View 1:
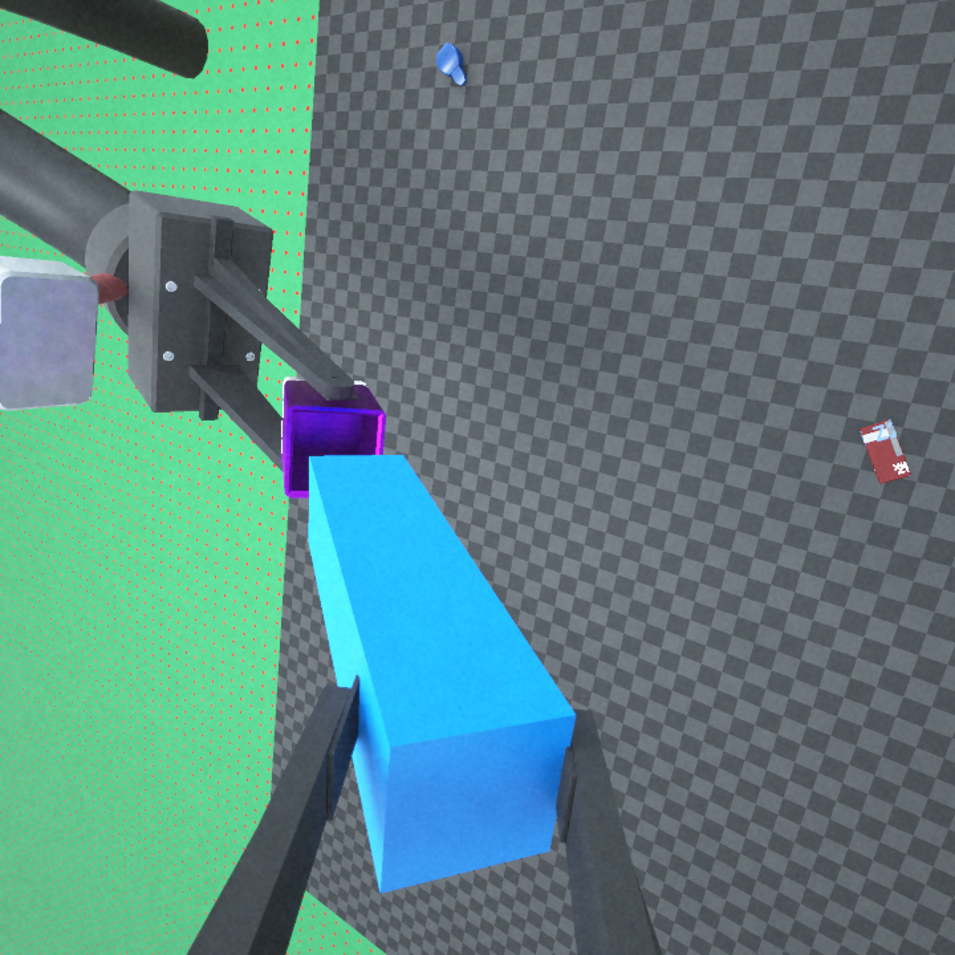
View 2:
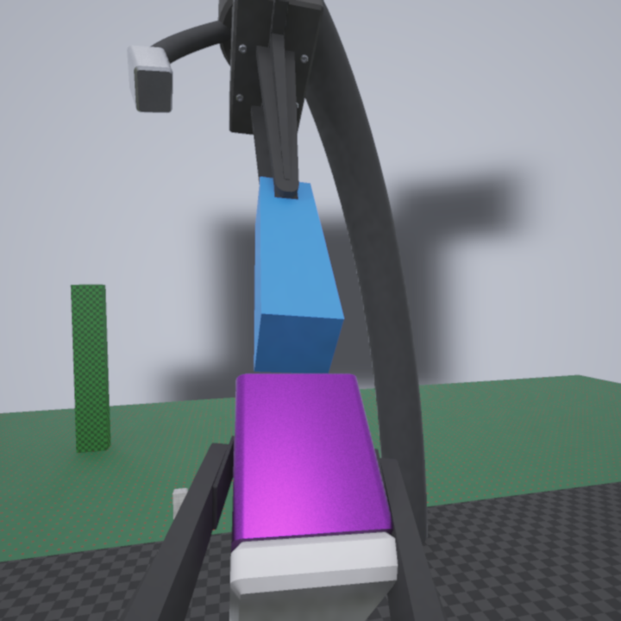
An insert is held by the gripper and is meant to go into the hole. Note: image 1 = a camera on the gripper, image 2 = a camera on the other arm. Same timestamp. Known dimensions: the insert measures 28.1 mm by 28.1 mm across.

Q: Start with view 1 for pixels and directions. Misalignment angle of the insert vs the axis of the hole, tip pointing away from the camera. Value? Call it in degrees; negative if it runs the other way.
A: -2
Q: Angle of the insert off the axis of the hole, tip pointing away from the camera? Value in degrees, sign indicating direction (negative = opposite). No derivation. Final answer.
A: -2
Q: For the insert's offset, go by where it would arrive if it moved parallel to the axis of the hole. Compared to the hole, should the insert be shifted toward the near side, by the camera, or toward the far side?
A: Toward the near side, 5 mm.
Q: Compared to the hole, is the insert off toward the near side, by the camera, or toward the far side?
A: Toward the far side, 5 mm.
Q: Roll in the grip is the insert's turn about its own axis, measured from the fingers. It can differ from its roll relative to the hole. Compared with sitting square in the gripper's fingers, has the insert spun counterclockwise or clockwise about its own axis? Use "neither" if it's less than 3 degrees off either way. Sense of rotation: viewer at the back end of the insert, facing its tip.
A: neither
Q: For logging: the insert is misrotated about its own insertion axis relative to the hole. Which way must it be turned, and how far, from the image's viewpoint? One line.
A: clockwise 2 degrees
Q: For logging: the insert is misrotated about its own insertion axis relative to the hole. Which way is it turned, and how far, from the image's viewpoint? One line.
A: counterclockwise 2 degrees
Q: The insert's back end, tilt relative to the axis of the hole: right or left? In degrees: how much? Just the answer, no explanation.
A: 1 degree right
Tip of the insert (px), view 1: (355, 498)
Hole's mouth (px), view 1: (335, 454)
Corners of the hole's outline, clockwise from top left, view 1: (294, 412), (379, 416), (373, 492), (291, 491)
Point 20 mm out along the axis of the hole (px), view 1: (341, 473)
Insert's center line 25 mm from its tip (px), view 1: (369, 534)
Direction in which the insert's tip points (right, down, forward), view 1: [-0.32, -0.36, 0.87]
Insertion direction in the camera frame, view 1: [-0.30, -0.35, 0.89]
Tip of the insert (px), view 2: (297, 346)
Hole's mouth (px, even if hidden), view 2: (292, 410)
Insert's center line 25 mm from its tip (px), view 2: (292, 302)
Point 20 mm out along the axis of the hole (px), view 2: (287, 359)
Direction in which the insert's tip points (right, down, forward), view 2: [0.10, 0.63, -0.77]
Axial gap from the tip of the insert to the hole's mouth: 30 mm
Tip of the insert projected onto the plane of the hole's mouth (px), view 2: (305, 417)
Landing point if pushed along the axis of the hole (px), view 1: (344, 466)
